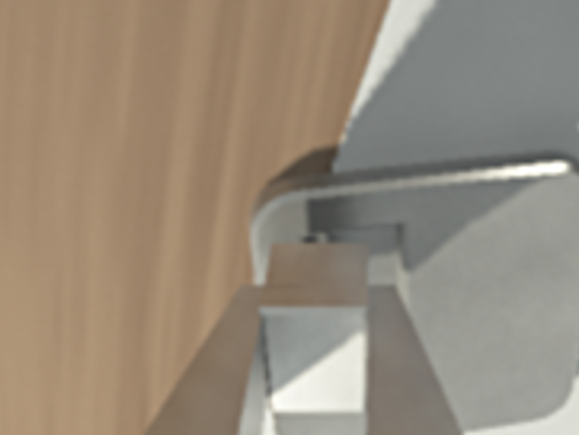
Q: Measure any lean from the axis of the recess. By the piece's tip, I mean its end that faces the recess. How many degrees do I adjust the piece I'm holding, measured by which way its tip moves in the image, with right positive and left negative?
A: -11.1°
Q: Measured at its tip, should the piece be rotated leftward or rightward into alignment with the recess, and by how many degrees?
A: Leftward, 11.1°
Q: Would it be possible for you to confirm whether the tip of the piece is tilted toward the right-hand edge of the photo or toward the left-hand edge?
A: It is tilted toward the right-hand edge.
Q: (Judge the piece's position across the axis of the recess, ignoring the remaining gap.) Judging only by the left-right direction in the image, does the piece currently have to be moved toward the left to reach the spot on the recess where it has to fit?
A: No
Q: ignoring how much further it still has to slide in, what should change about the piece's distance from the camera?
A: make it farther
